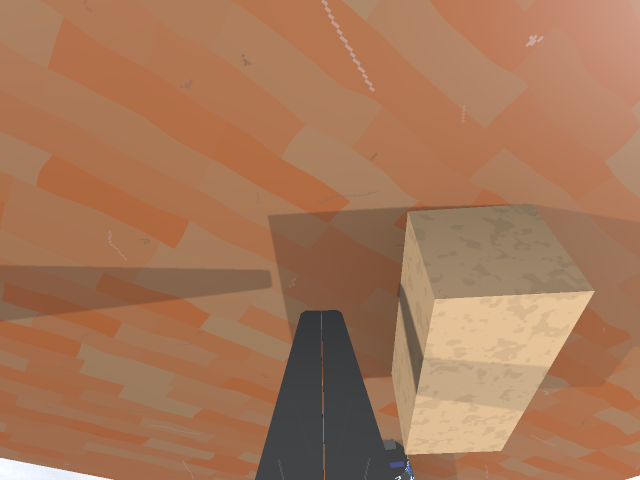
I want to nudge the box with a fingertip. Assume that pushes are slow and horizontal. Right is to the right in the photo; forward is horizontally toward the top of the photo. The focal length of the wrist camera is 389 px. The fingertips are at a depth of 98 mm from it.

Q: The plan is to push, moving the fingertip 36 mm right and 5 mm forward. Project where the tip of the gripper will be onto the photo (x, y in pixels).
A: [468, 304]

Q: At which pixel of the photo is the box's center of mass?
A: [460, 345]

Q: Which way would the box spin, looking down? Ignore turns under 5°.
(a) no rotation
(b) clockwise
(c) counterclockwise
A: b

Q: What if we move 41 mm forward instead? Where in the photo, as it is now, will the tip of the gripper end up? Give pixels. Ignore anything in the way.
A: [321, 177]

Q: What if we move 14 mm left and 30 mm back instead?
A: [274, 380]
